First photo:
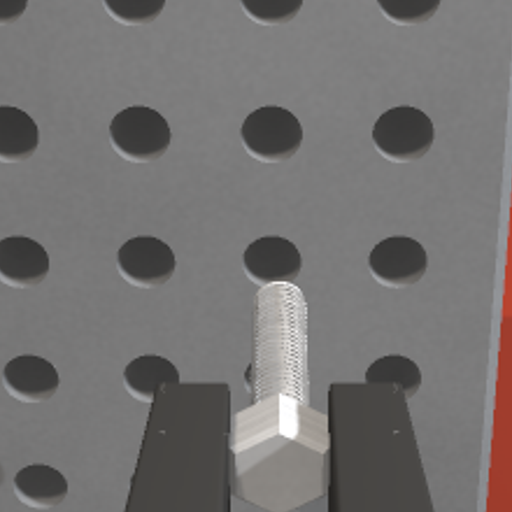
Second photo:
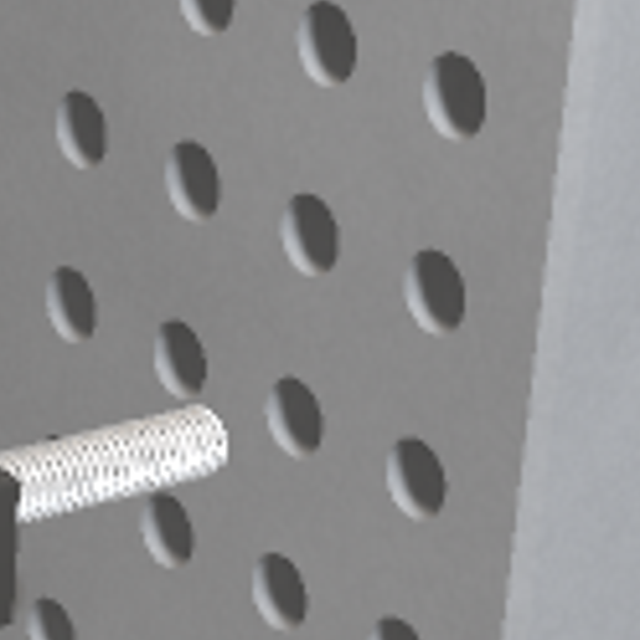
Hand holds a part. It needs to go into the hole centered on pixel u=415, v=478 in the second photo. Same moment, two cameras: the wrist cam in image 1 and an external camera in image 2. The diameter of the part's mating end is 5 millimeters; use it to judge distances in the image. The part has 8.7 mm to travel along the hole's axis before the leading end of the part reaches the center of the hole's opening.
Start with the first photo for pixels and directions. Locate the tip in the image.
[279, 302]
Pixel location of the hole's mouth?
[397, 262]
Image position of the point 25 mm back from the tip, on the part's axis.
[279, 458]
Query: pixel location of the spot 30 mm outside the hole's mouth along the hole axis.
[422, 435]
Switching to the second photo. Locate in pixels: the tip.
[204, 440]
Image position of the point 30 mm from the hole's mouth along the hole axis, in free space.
[59, 576]
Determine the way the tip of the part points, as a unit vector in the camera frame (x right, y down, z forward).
[0.65, -0.22, 0.73]
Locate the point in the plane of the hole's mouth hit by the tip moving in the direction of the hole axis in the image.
[301, 416]
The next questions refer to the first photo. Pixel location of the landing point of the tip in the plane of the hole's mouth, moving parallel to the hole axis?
[279, 259]
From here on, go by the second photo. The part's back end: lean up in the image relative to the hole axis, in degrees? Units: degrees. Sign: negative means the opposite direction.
0
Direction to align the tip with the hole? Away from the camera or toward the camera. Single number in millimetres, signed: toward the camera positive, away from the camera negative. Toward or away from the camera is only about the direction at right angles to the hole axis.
10.0
